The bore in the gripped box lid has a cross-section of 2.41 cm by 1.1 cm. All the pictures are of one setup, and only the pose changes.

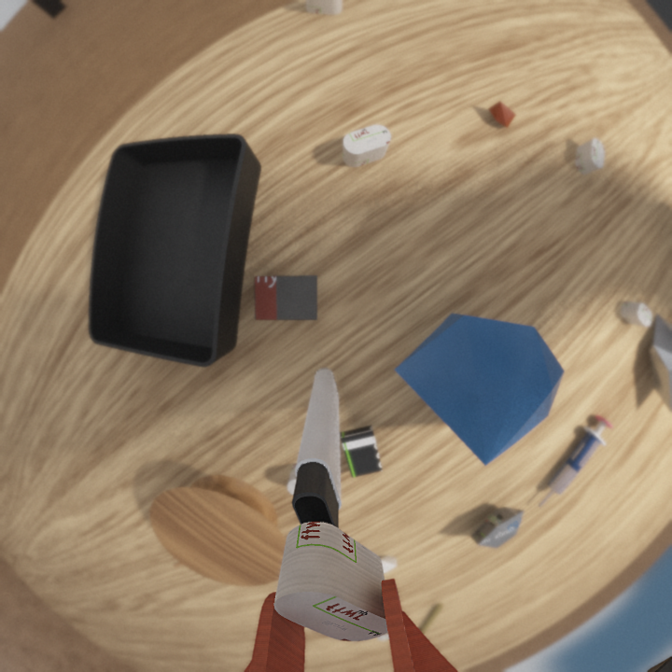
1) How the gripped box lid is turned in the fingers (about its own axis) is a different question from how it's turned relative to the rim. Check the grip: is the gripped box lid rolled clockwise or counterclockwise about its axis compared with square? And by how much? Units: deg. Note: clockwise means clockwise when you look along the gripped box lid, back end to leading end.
29.0° counterclockwise
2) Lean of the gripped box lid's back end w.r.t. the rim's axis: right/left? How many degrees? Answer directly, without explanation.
0.2° left
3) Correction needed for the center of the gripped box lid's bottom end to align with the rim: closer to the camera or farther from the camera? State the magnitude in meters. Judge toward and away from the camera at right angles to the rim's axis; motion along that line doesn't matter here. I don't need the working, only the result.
0.002 m closer
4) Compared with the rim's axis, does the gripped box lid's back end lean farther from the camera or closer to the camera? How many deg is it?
0.9° closer
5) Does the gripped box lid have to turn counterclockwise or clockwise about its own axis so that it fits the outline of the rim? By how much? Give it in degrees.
29.0° clockwise
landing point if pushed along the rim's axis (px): (335,527)

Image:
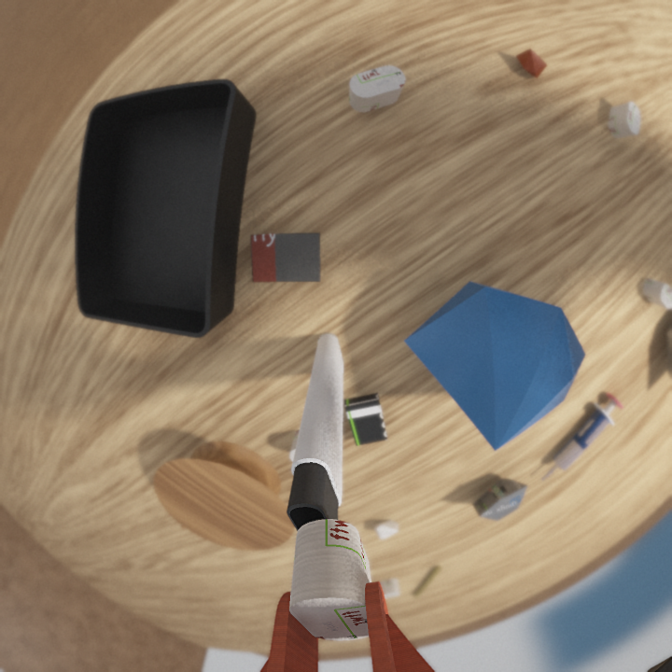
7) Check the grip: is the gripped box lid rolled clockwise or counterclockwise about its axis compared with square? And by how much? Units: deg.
0.0°
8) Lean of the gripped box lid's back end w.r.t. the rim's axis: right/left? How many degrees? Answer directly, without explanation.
2.4° right
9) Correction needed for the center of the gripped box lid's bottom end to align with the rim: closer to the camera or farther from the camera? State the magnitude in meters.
0.002 m closer
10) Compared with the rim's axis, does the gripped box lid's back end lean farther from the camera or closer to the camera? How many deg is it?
5.7° closer
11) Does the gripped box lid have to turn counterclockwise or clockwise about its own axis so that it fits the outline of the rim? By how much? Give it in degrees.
0.0°
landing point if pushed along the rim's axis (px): (335,533)

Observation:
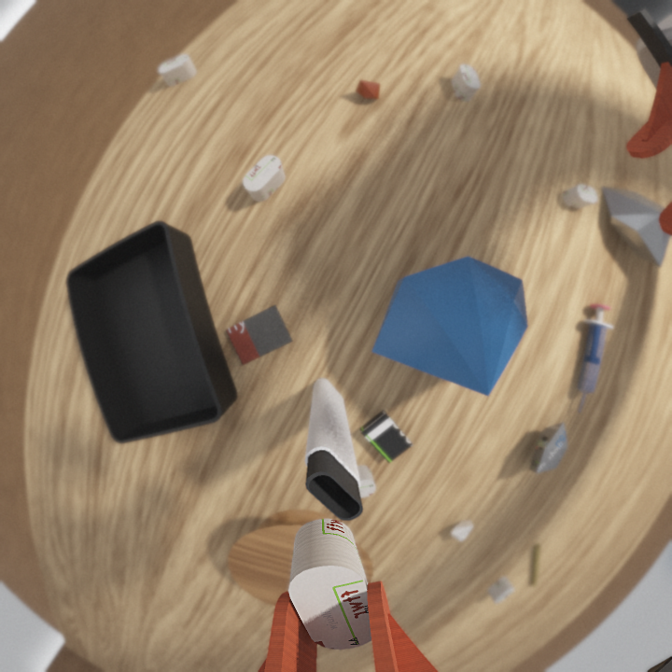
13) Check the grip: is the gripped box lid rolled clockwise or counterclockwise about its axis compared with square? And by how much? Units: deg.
1.3° counterclockwise
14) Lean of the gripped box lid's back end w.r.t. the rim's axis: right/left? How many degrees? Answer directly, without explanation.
1.6° right
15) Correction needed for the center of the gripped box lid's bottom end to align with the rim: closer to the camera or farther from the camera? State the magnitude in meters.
0.006 m closer
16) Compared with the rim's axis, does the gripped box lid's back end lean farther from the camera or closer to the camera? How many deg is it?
12.1° closer
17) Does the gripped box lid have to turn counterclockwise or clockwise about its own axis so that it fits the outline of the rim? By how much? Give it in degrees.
25.1° counterclockwise
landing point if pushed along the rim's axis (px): (329,512)

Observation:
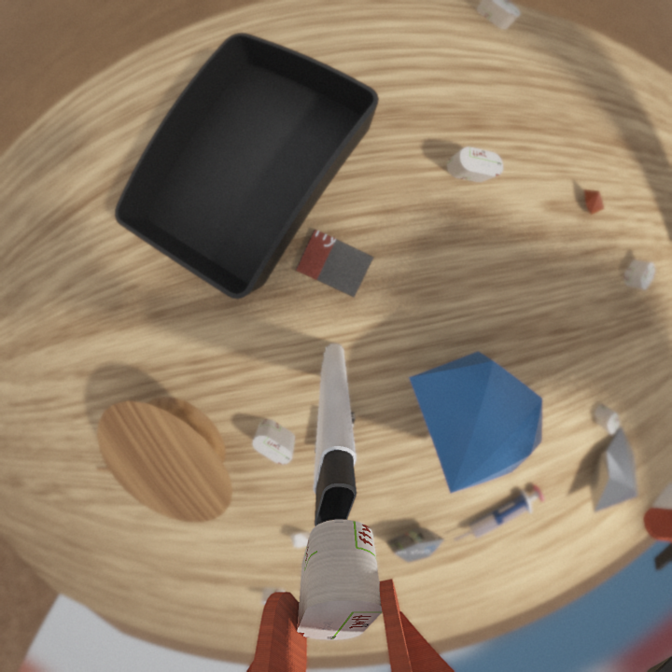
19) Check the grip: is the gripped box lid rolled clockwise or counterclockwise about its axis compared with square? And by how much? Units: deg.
25.1° clockwise
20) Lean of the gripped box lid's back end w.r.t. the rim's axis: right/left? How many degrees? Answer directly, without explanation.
0.0°
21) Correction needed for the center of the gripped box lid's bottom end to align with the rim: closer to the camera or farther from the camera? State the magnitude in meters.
0.000 m
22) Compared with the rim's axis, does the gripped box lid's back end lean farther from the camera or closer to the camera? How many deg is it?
0.1° closer
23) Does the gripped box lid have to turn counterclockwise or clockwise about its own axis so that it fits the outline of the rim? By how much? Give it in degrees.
0.0°
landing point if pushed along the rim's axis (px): (334,510)

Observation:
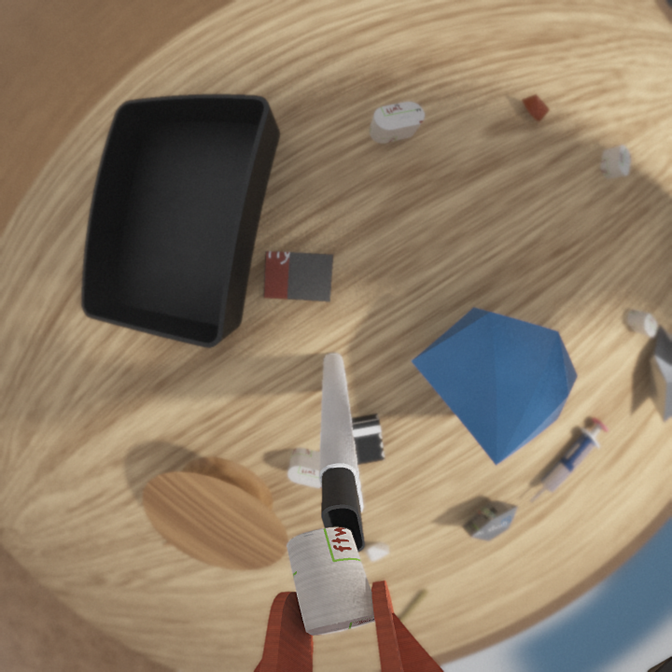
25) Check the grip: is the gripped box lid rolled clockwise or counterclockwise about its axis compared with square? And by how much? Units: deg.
11.7° clockwise
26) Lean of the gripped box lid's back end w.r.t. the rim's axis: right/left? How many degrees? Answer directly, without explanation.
13.1° right
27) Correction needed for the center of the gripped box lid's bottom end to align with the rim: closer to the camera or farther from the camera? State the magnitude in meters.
0.001 m farther
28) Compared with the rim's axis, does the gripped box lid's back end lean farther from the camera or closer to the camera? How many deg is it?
15.6° farther
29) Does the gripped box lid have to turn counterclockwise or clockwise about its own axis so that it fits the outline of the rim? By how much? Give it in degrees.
6.3° counterclockwise
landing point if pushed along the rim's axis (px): (321,529)

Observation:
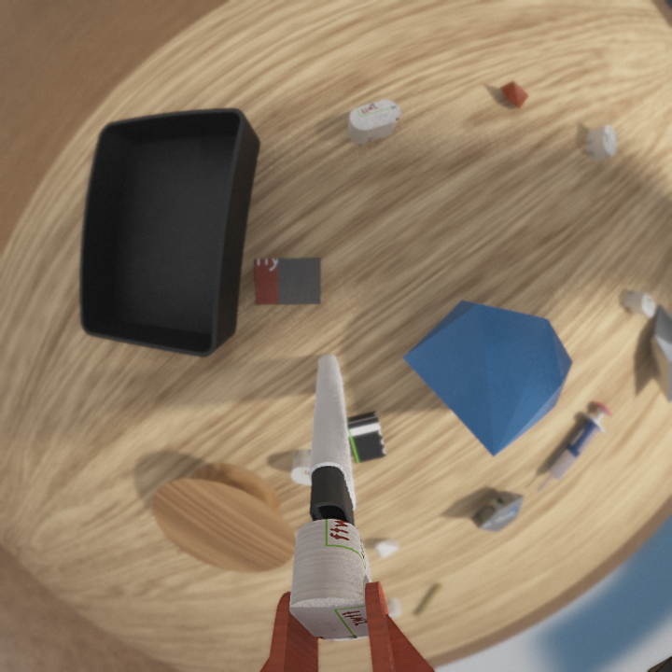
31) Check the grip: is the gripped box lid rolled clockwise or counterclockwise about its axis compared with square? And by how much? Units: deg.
0.0°
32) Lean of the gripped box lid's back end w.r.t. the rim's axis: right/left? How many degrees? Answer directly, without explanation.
0.0°
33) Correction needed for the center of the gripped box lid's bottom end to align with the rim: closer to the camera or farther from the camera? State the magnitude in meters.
0.000 m
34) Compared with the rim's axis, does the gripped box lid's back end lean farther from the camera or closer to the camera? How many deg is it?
0.0°
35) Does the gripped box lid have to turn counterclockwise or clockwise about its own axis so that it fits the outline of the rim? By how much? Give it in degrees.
0.0°
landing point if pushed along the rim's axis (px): (334,528)

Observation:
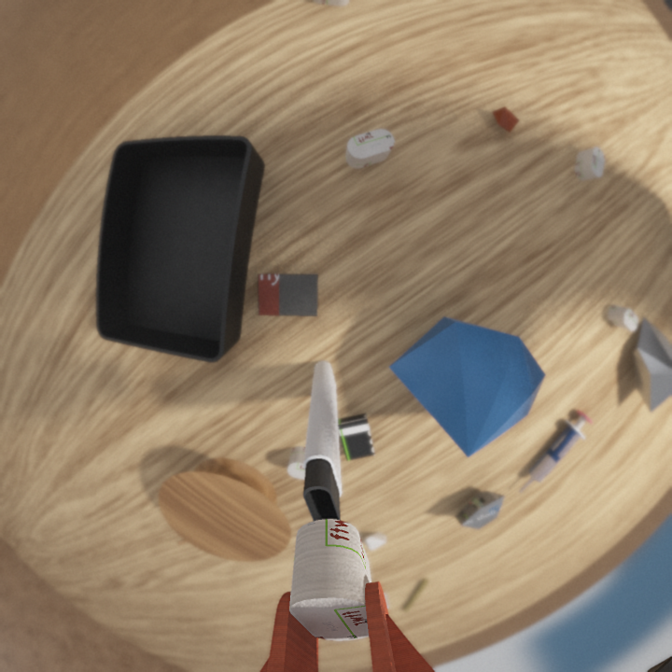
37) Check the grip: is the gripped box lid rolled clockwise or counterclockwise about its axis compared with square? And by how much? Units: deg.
0.0°
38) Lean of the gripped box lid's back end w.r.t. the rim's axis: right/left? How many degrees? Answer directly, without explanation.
0.0°
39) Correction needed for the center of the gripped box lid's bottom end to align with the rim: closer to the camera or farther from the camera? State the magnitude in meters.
0.010 m farther
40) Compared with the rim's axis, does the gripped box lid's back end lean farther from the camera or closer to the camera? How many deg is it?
0.0°
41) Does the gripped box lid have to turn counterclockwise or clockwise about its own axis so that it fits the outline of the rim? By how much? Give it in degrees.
1.3° clockwise
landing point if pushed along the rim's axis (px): (333,487)

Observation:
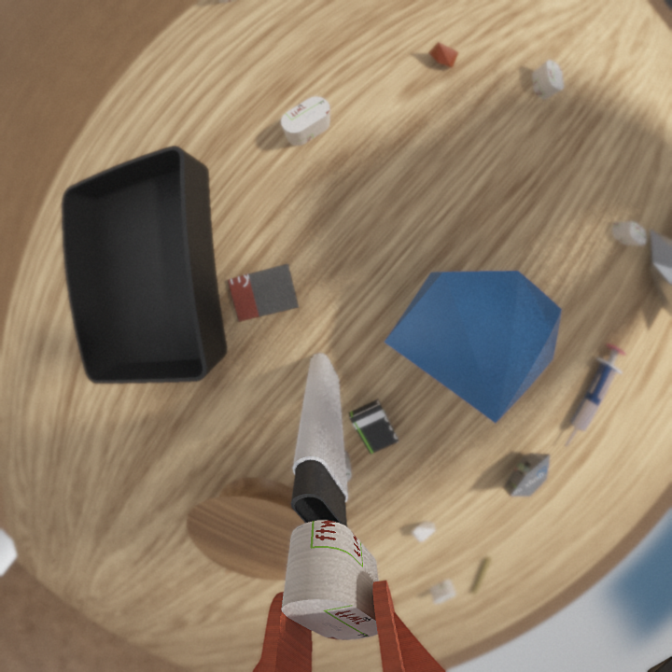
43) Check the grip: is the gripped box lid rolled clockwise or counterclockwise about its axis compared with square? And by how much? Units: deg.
13.7° counterclockwise
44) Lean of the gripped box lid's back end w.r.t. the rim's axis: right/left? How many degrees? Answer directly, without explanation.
0.9° left
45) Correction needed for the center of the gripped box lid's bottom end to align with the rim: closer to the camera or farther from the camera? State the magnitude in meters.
0.000 m
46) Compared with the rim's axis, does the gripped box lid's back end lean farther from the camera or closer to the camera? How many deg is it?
0.4° farther
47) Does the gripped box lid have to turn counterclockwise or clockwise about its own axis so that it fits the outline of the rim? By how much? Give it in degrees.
0.9° clockwise
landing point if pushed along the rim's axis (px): (334,519)
